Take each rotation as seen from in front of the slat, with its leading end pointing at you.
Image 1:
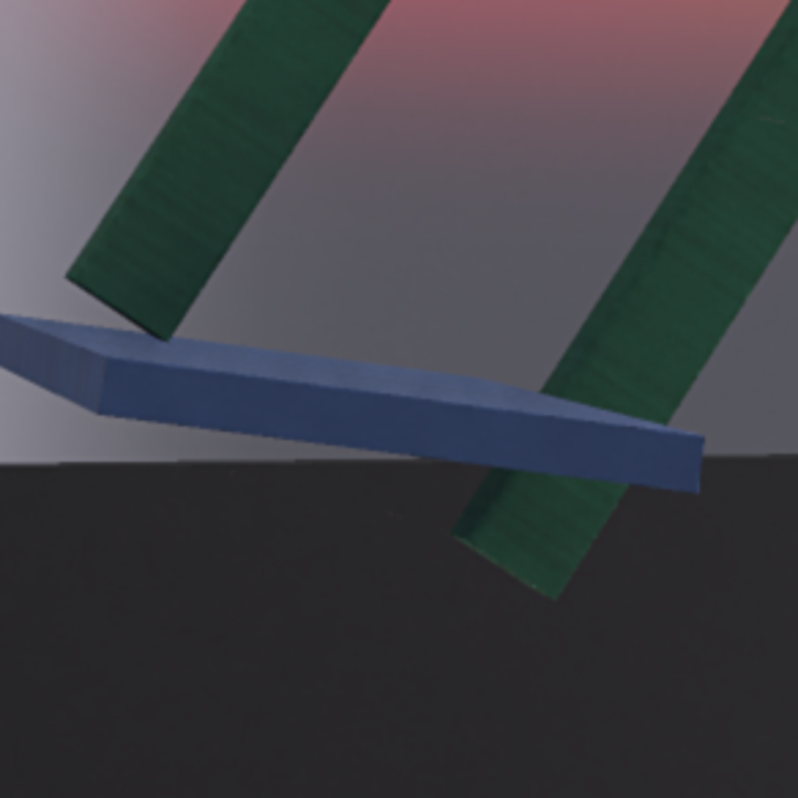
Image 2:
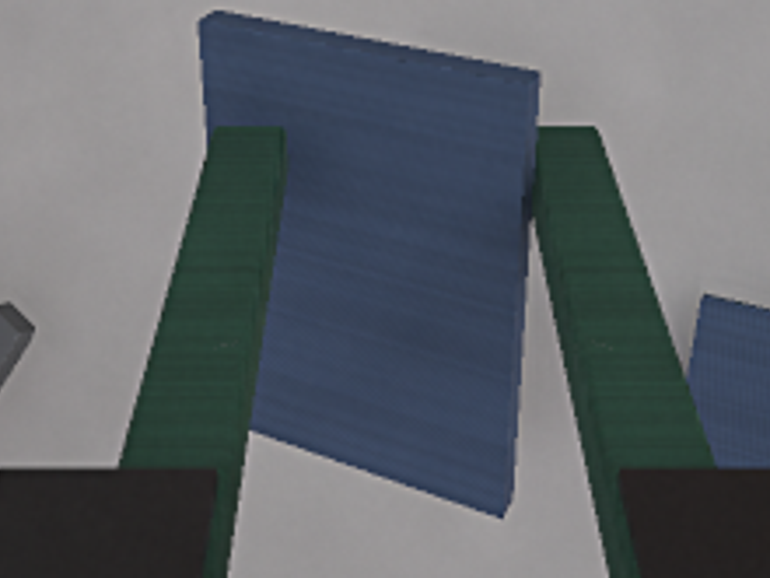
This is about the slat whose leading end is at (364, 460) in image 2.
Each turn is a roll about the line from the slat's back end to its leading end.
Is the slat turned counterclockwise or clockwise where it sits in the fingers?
Counterclockwise
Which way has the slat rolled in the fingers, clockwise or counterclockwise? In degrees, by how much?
Counterclockwise, 26°
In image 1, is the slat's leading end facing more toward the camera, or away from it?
Toward
